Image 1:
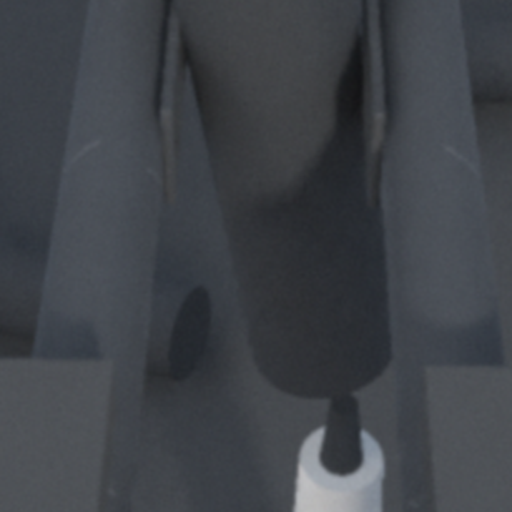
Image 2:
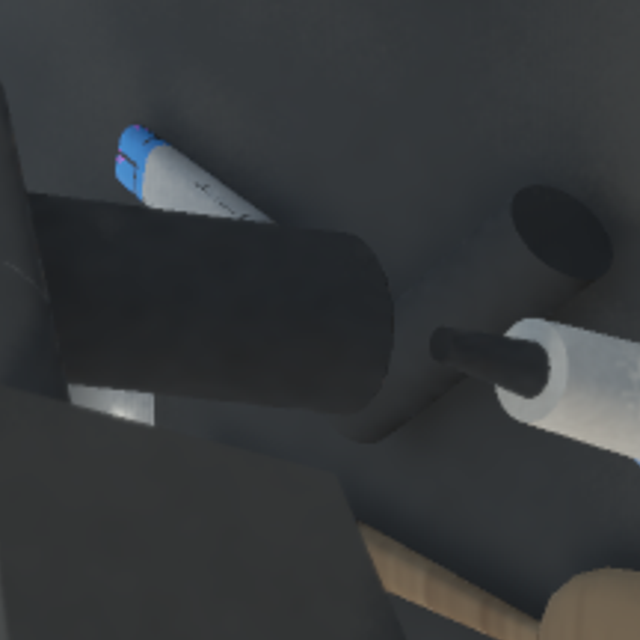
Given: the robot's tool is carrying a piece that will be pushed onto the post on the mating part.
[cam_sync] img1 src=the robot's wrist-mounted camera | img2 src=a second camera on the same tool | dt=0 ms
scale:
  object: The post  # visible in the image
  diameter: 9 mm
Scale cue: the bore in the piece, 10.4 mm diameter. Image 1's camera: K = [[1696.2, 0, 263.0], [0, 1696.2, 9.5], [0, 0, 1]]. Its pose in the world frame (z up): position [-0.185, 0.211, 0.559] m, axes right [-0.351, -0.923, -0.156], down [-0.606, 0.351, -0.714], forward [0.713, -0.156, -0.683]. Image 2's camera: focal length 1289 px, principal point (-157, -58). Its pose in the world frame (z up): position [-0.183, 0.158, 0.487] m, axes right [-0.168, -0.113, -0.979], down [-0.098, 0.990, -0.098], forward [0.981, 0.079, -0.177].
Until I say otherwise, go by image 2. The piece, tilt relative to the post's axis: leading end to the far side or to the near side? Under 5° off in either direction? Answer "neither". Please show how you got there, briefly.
If it were straight, the piece would be seen about 58° from end-on
It's seen about 60° from end-on
Its tail end leans 60 - 58 = 2° to the far side, so its leading end points to the near side
Final answer: neither

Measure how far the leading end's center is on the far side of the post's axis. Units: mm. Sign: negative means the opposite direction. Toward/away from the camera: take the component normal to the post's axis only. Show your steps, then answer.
Image 2: leading end at (346, 322), post at (440, 343)
Image 1: leading end at (324, 340), post at (344, 403)
Let g be the gap along the axis, d the offset away from image 2's camera, and s the offset downward in image 2
s ≈ 0.4 mm
In image 2 it looks 6.9 mm out along the axis: 0.81 g + 0.58 d = 6.9
In image 1 it looks -2.2 mm across the axis (right is positive): -0.61 d - 0.79 s = -2.2
Solving: g = 6.3 mm, d = 3.1 mm
Final answer: +3.1

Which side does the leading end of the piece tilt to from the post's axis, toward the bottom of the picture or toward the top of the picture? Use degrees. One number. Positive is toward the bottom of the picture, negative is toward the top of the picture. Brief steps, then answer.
Leading end at (346, 322)
20 mm back along its center line: (107, 294)
If it were straight, that would be at (117, 257)
The difference has a component of 38.3 px toward the bottom of the picture
At about 13.1 px/mm, that's 38.3 / 13.1 = 2.9 mm
Its tail end leans asin(2.9 / 20) = 8° that way, so its leading end points toward the top of the picture
Final answer: -8

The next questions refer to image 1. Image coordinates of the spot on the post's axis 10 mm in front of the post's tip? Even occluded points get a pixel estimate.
(348, 332)

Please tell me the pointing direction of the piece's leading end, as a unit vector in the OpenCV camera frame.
[0.13, 0.76, 0.63]

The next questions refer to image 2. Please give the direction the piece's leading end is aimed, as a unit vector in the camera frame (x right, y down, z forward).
[0.98, 0.15, 0.12]

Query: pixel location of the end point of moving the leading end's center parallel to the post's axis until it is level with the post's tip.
(415, 342)

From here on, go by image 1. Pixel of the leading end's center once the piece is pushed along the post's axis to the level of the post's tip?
(322, 384)

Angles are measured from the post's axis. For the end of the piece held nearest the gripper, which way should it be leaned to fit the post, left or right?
right

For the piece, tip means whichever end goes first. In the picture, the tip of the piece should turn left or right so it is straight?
left
